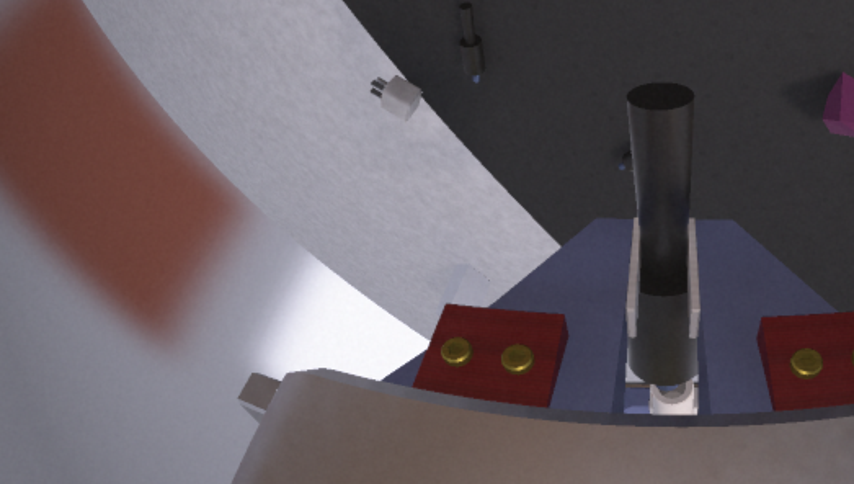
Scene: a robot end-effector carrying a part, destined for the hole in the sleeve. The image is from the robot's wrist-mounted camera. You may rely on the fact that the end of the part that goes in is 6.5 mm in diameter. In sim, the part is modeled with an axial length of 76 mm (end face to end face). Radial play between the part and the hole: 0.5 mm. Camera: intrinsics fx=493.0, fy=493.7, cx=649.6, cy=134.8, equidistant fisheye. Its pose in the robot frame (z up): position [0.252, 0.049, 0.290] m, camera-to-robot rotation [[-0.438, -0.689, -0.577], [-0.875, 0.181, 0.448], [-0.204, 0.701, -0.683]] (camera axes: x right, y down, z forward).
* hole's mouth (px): (672, 386)
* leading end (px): (667, 380)
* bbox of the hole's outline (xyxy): [658, 374, 685, 398]
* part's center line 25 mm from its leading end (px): (665, 318)
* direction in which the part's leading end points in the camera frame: [0.03, 0.87, 0.49]
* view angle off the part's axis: 32.4°
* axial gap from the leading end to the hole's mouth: 11 mm
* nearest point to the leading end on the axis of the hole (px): (670, 369)
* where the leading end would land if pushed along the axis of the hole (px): (668, 397)

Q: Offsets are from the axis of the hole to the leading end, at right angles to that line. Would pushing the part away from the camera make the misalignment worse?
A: No

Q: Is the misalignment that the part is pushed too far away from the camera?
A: No

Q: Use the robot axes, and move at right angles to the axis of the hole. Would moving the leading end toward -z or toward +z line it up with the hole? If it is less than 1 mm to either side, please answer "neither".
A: -z

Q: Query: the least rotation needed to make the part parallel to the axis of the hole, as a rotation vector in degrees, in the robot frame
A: [-3, -8, 0]

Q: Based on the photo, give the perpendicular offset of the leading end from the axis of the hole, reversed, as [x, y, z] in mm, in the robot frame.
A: [-0.5, -0.1, -3.3]

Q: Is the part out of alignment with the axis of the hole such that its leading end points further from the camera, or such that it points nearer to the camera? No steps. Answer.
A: nearer

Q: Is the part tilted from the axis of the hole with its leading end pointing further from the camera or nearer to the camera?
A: nearer

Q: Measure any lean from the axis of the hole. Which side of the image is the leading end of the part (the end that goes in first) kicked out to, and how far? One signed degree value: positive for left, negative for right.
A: 2.0°
